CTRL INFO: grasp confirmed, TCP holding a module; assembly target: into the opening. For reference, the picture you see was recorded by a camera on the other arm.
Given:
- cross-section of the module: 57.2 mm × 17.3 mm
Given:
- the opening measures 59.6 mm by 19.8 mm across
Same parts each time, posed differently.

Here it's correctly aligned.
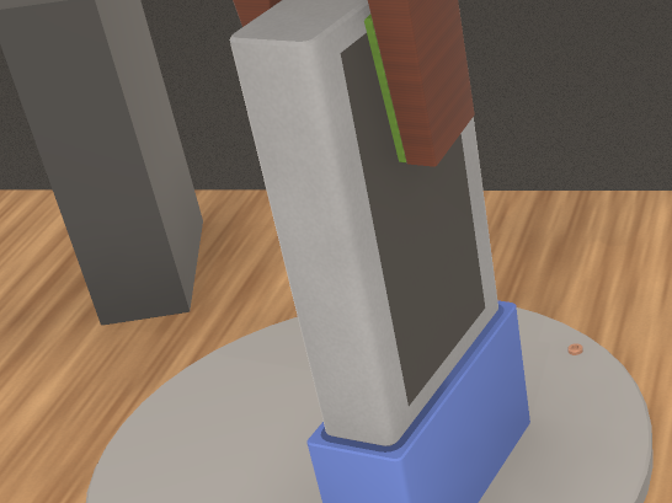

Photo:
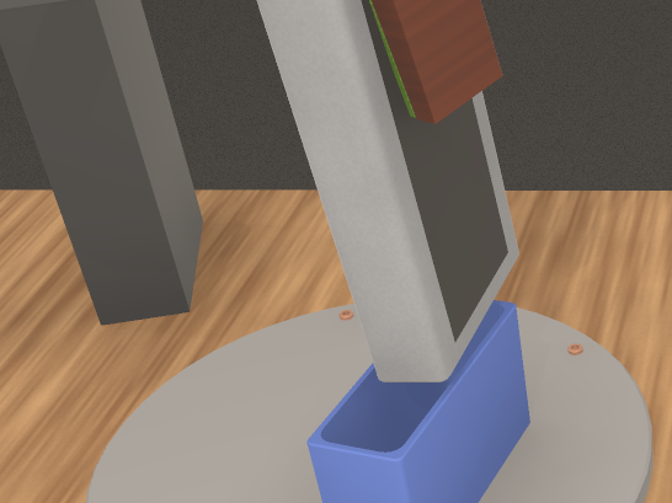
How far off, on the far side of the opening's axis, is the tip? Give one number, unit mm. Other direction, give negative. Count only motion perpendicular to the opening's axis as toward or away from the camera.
15.6
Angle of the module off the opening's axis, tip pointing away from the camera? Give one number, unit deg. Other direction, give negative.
-3
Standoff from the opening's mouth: 2.9 mm

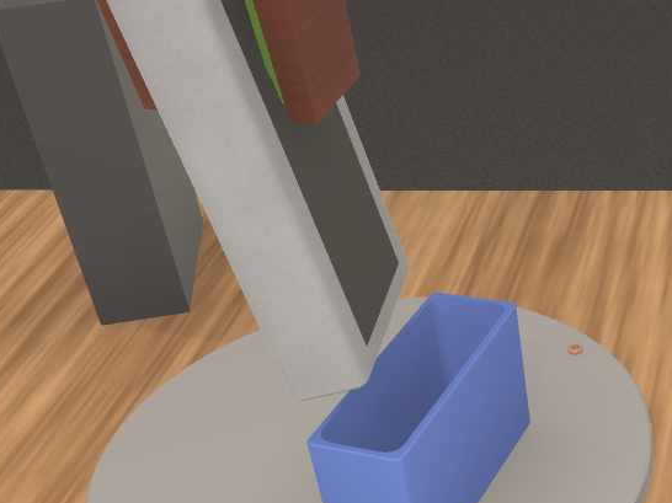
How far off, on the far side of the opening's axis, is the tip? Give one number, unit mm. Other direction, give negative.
8.4
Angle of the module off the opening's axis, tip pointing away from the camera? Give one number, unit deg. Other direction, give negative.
-7
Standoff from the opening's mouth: 7.8 mm

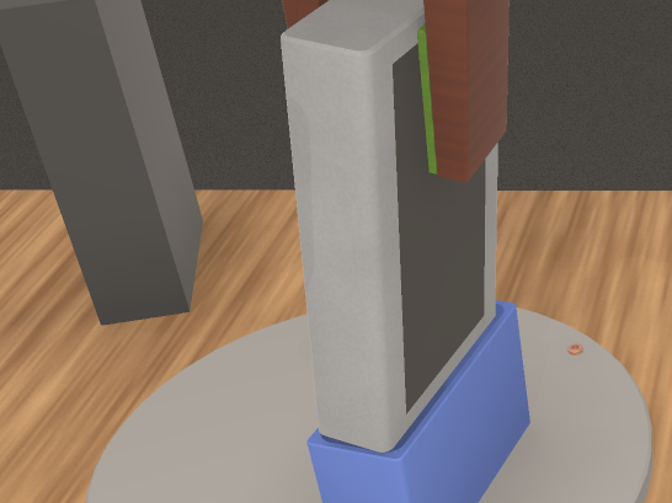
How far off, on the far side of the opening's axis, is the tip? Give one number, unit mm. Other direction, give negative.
-2.8
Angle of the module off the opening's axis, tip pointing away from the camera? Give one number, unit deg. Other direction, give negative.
4
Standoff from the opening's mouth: 1.5 mm

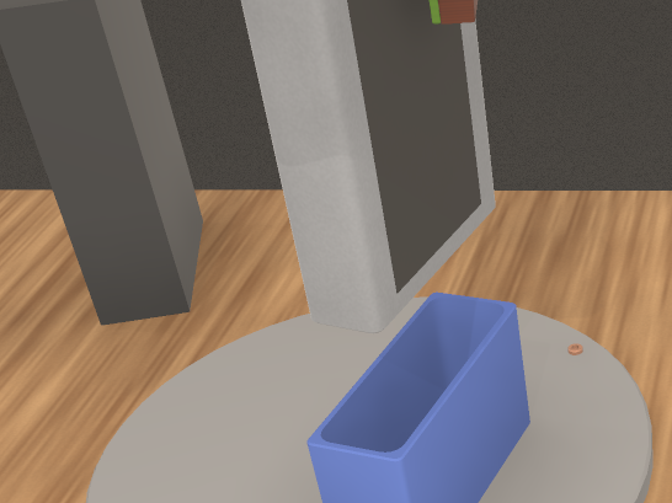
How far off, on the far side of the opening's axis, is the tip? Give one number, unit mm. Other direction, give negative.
6.9
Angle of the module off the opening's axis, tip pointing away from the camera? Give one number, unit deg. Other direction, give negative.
1
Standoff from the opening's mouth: 23.6 mm

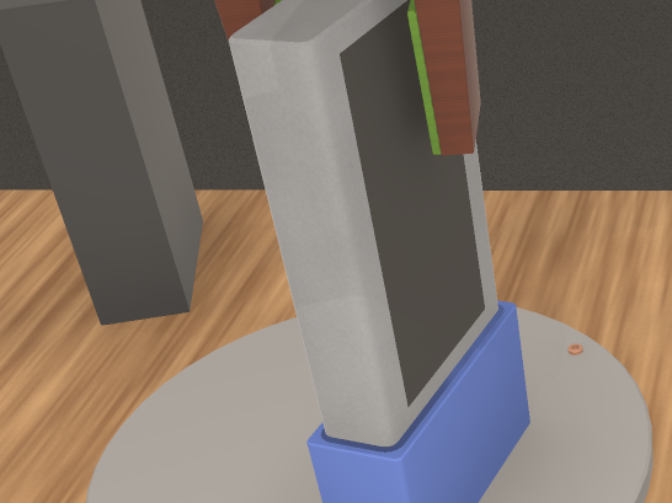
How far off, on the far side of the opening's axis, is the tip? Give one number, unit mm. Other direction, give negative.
-0.4
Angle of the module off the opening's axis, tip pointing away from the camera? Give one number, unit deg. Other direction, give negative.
0
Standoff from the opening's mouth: 0.2 mm

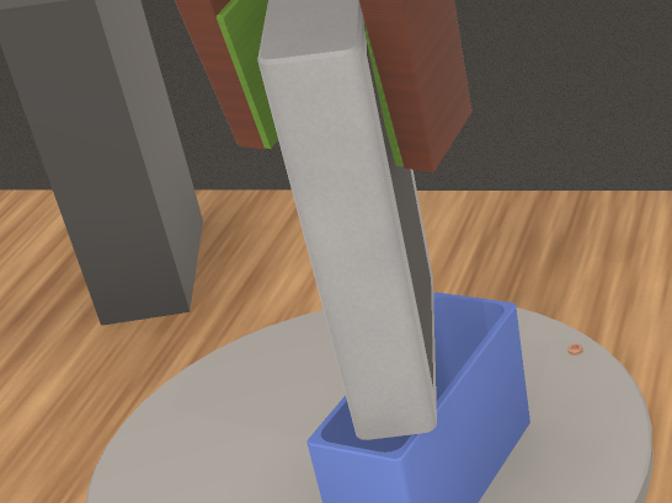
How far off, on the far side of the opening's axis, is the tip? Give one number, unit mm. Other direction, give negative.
3.2
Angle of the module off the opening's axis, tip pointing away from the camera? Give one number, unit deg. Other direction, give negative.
5
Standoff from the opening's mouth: 2.9 mm

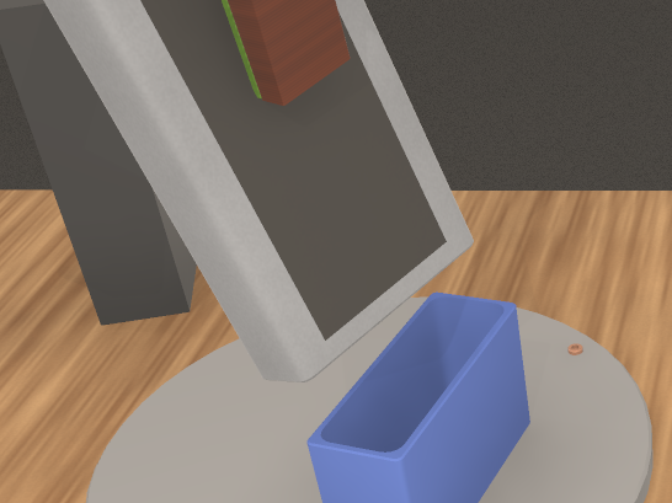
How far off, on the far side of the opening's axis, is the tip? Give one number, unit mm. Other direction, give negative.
3.5
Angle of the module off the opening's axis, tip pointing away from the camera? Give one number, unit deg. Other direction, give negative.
-10
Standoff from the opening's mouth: 15.2 mm
